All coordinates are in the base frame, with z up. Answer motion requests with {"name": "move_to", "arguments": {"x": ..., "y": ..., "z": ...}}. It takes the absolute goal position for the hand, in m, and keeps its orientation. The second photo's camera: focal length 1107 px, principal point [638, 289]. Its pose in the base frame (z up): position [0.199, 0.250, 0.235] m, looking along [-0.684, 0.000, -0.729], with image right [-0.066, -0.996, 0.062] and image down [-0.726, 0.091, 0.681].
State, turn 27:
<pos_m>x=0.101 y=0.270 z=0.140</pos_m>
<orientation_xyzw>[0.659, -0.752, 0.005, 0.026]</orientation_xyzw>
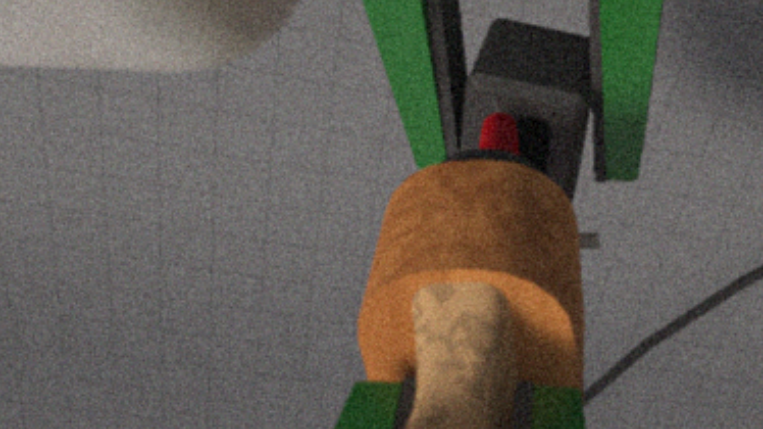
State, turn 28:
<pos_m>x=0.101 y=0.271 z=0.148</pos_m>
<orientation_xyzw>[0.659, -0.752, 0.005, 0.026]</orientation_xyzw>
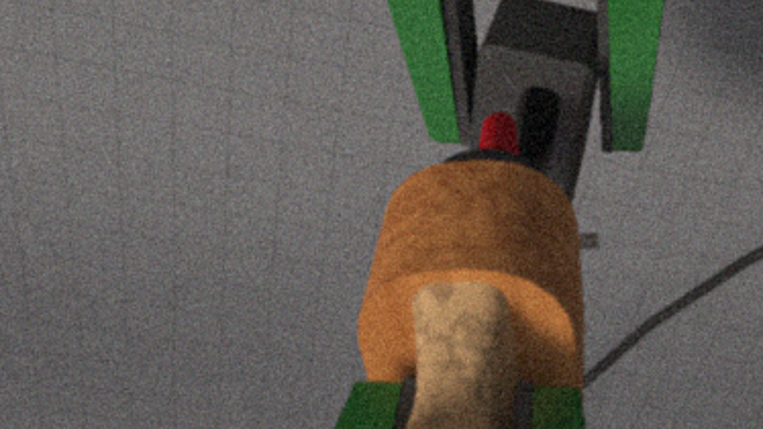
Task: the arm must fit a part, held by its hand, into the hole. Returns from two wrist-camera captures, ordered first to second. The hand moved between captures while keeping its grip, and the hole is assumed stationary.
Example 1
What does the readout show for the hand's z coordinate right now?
0.148
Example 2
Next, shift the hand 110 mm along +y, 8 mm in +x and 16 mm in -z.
{"name": "move_to", "arguments": {"x": 0.109, "y": 0.381, "z": 0.132}}
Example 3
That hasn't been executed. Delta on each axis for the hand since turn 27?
x=0.000 y=0.001 z=0.008
